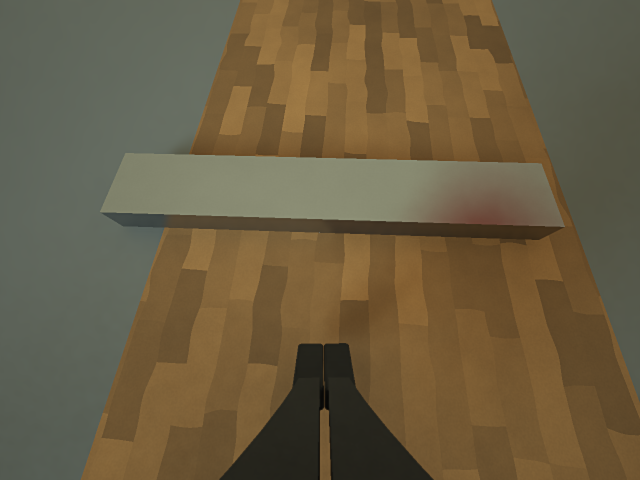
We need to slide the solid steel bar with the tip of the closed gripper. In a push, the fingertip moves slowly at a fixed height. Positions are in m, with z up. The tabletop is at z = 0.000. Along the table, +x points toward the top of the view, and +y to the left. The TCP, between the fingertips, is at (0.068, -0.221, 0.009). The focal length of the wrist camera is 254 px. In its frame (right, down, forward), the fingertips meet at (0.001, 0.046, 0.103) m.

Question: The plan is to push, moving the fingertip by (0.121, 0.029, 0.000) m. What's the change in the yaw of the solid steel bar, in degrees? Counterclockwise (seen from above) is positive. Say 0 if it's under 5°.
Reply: -30

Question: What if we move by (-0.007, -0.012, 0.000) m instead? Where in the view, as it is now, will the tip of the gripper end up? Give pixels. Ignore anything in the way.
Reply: (355, 370)

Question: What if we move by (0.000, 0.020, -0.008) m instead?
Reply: (277, 352)

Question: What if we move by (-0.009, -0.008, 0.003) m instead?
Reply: (343, 377)

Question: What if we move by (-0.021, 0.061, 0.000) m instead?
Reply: (160, 414)
